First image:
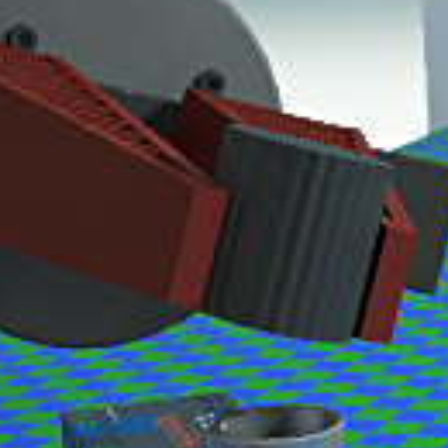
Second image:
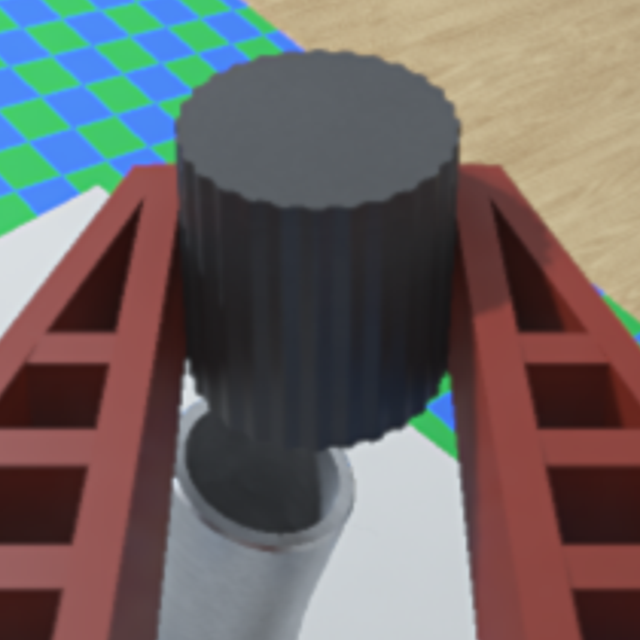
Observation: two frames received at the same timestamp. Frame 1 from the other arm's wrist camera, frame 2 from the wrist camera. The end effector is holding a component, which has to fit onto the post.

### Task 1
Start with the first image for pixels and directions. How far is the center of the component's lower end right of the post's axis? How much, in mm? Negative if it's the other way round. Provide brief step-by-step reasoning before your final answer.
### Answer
Leading end at (266,320), post at (276,422)
Gap along the axis ≈ 13.9 mm
Pushed straight on, it lands at (272,423)
Its miss has a component of 4.3 px left
Scale that way ≈ 7.63 px/mm
Offset = 4.3 / 7.63 = 0.6 mm
Final answer: -0.6
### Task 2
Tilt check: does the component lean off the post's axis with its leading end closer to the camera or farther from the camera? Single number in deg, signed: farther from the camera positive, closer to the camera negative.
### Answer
-4
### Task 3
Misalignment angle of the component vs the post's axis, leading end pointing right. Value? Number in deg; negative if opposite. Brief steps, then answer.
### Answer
Leading end at (266,320)
20 mm back along its center line: (303,171)
If it were straight, that would be at (257,168)
The difference has a component of 45.9 px right
At about 7.75 px/mm, that's 45.9 / 7.75 = 5.9 mm
Its back end leans asin(5.9 / 20) = 17° that way, so its leading end points left
Final answer: -17
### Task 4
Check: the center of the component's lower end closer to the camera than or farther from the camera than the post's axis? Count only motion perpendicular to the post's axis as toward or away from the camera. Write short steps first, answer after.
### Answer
The first image: leading end at (266,320), post at (276,422)
The second image: leading end at (317,352), post at (262,464)
Let g be the gap along the axis, d the offset away from the first image's camera, and s the offset to the right in the first image
s ≈ -0.6 mm
In the first image it looks 13.3 mm out along the axis: 0.97 g + 0.26 d = 13.3
In the second image it looks 10.2 mm out along the axis: 0.7 g - 0.71 d + 0.02 s = 10.2
Solving: g = 13.9 mm, d = -0.7 mm
Final answer: closer
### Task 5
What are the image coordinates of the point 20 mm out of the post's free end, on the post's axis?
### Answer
(268,273)
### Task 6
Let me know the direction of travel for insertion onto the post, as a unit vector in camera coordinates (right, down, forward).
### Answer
[0.04, 0.99, 0.16]
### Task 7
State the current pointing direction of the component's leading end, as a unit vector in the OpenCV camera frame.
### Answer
[-0.25, 0.97, 0.05]
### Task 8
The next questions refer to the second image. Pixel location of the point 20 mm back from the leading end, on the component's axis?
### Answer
(317,159)
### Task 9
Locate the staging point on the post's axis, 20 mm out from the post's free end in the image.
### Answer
(331,302)
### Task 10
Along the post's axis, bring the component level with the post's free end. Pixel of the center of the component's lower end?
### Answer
(270,462)
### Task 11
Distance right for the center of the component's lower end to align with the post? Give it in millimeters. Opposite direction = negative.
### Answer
-0.6
